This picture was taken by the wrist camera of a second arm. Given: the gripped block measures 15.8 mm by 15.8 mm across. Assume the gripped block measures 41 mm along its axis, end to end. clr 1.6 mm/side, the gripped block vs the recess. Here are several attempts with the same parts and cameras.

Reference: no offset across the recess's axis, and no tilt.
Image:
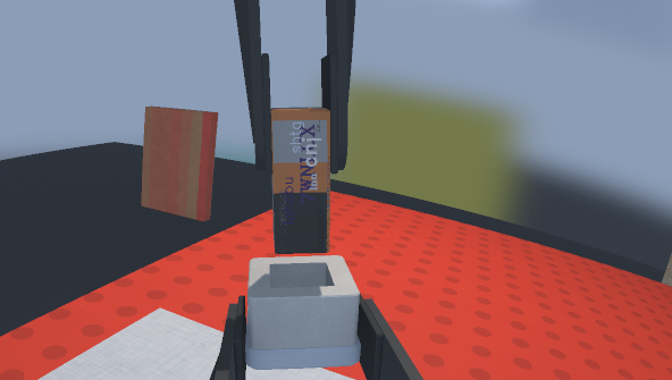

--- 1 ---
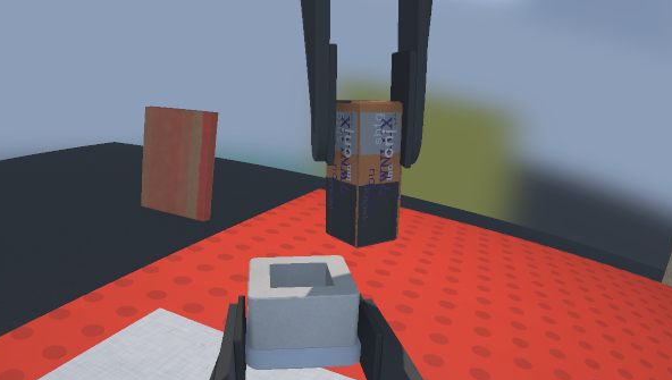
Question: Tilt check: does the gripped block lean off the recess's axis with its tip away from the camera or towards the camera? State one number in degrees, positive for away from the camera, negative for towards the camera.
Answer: 0
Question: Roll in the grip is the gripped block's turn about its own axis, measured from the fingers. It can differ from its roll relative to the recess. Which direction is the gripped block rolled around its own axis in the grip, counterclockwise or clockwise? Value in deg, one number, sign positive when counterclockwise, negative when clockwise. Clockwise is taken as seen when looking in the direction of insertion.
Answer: 26
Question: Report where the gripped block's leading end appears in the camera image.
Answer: [361, 237]
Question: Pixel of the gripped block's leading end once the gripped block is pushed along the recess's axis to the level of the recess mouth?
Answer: [359, 273]

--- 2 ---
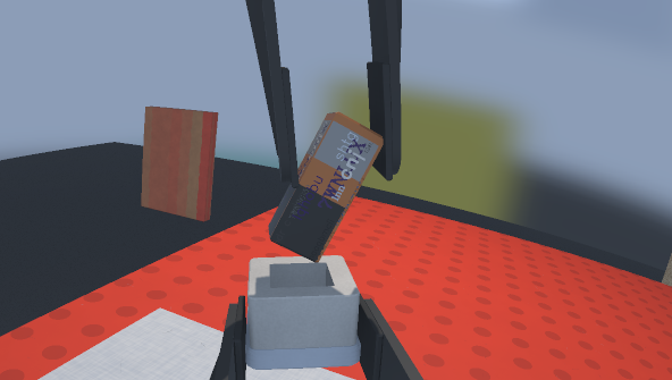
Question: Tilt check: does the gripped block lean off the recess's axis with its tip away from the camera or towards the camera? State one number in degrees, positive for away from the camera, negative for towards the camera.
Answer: -6
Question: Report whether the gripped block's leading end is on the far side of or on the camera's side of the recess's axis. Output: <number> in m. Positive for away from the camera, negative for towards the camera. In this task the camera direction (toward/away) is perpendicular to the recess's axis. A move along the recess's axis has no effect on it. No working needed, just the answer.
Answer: -0.0009
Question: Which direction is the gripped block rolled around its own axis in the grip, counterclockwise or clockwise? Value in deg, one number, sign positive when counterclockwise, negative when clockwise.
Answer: 2
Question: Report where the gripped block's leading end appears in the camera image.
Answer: [291, 245]
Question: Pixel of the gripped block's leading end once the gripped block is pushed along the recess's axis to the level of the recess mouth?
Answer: [291, 275]

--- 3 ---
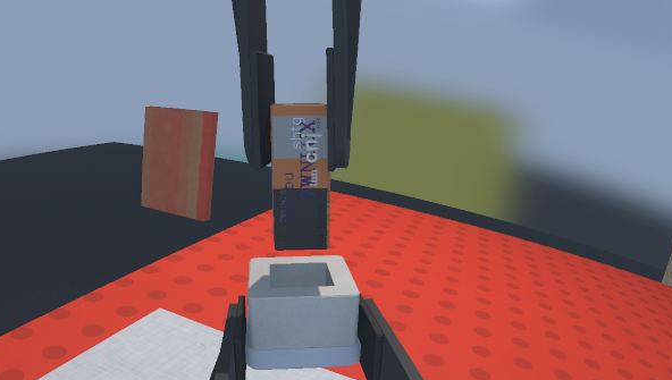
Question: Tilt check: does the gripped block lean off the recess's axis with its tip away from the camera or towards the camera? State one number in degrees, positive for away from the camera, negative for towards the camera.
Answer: 0
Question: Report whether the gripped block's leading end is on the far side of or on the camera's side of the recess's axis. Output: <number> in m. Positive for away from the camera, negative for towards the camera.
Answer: -0.0002
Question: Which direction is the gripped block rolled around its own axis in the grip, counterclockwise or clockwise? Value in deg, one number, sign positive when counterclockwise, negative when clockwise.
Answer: 16
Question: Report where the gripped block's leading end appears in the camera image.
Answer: [299, 241]
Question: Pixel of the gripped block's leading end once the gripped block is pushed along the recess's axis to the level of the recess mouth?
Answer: [300, 274]

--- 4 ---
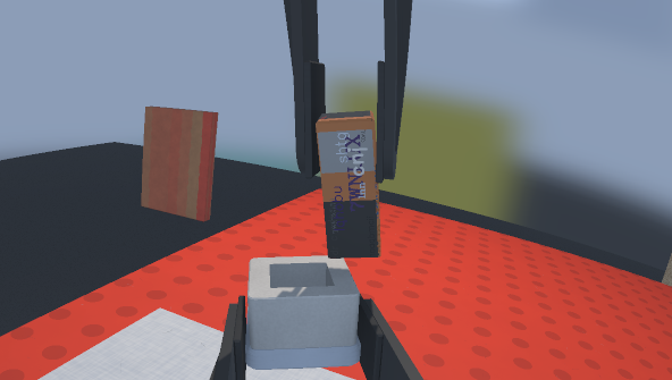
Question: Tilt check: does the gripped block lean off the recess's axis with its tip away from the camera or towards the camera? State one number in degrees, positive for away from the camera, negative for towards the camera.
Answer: 5
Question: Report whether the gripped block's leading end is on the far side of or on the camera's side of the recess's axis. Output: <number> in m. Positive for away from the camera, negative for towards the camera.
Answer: 0.0037
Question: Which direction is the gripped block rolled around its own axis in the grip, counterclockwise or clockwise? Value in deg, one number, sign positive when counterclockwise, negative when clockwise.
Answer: 8
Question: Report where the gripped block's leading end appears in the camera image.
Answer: [354, 247]
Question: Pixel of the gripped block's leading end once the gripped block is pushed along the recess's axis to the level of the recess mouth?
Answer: [353, 271]

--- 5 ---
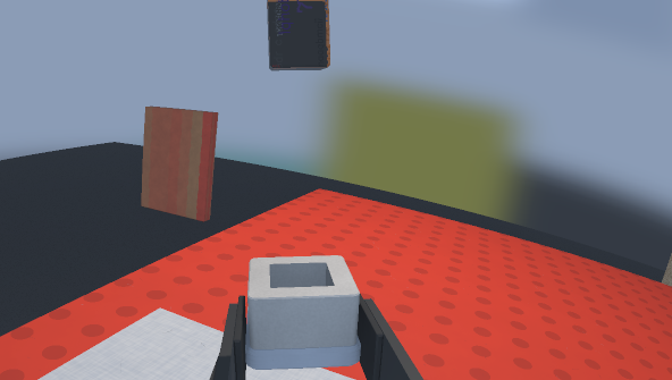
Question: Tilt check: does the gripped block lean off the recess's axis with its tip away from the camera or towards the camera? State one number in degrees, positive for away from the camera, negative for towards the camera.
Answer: 0
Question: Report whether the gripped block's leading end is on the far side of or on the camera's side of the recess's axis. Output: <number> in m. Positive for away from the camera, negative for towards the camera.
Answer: 0.0000
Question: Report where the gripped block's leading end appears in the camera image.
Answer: [298, 69]
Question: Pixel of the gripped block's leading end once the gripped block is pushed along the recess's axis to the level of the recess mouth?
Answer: [300, 274]

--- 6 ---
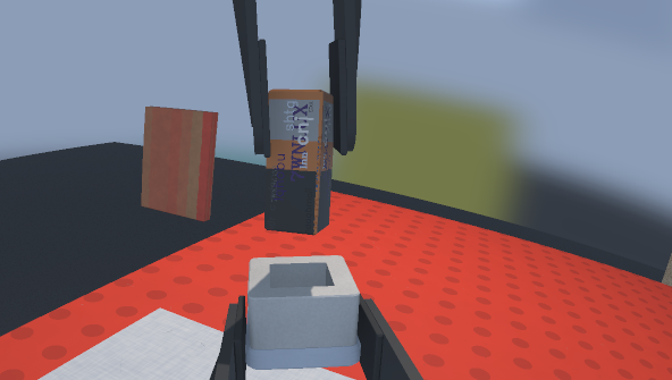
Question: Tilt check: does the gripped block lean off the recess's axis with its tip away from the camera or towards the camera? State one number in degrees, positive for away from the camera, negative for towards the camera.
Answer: -6
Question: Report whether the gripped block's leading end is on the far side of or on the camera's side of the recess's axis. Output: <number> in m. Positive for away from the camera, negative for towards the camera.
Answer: 0.0017
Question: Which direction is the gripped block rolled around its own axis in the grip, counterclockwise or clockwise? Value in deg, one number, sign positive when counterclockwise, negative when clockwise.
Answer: -21
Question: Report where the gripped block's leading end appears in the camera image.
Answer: [297, 228]
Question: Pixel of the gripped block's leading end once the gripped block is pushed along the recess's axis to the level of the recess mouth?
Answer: [297, 272]
